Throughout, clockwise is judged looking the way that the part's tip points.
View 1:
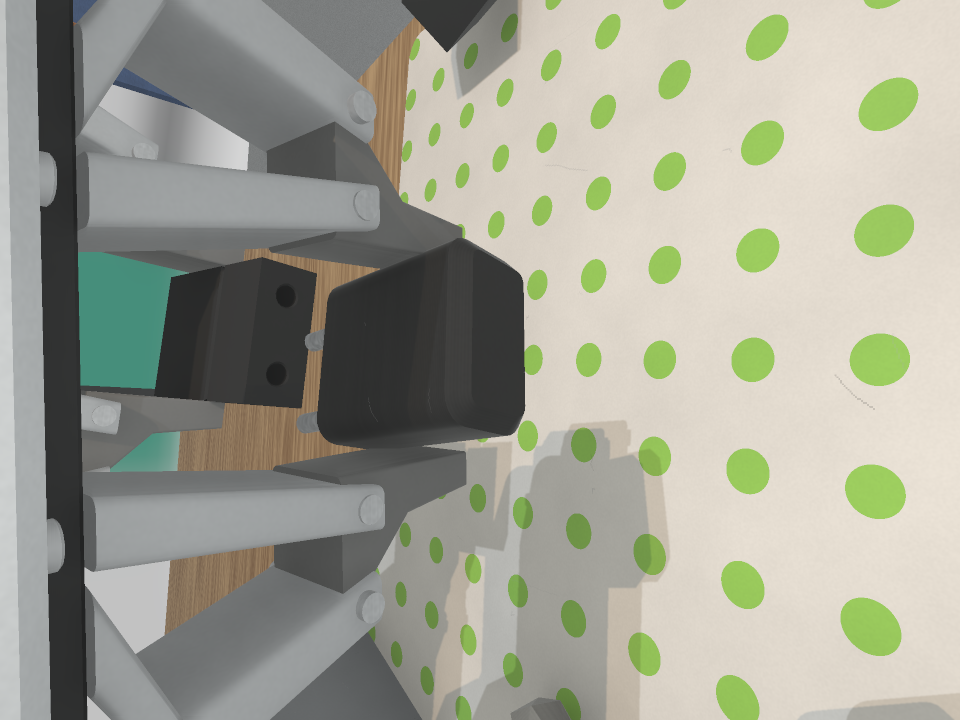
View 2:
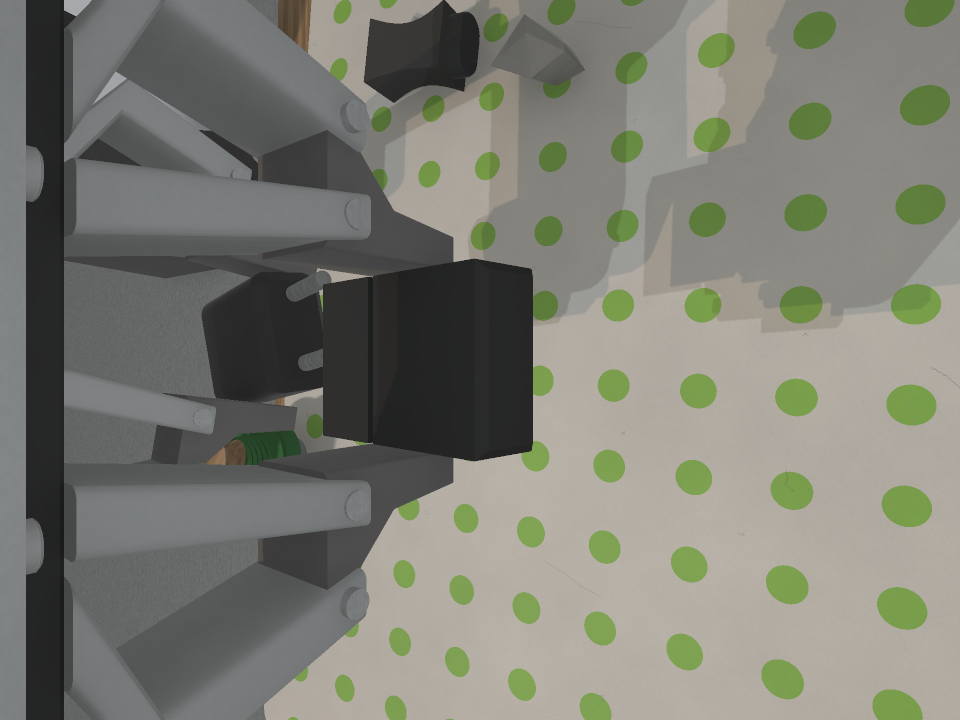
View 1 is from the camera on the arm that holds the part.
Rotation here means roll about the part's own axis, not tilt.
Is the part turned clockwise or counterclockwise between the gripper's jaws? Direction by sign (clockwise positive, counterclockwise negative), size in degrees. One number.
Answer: 14

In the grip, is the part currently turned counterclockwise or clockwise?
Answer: clockwise
